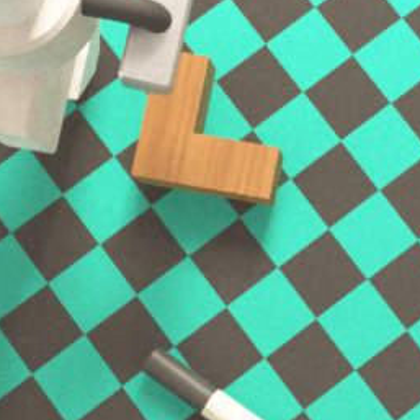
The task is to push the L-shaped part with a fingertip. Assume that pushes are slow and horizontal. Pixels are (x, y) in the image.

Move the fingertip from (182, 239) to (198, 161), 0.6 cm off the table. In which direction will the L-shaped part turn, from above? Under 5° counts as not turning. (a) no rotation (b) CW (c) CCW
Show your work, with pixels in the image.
In the image, it goes mostly up.
The center of mass is at (198, 140).
The push's line passes through the center of mass.
Pushing up, through the center of mass, slides it with almost no turn.
Answer: a
